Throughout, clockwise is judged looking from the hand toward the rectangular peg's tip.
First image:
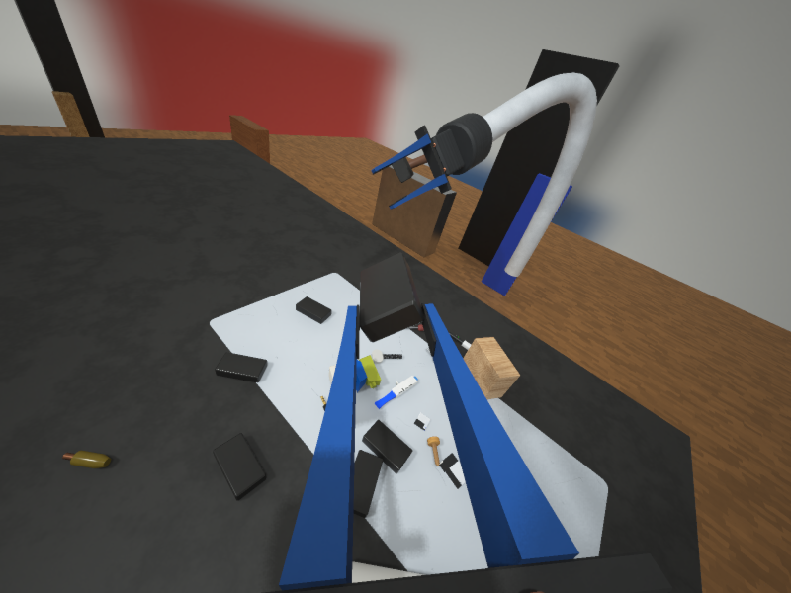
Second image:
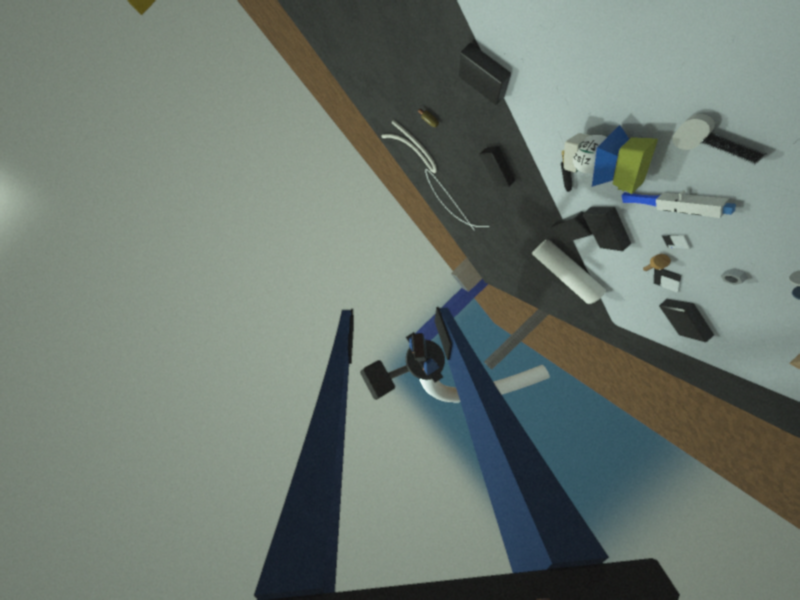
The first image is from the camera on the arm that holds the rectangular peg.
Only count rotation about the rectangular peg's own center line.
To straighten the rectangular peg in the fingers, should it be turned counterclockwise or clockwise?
Clockwise
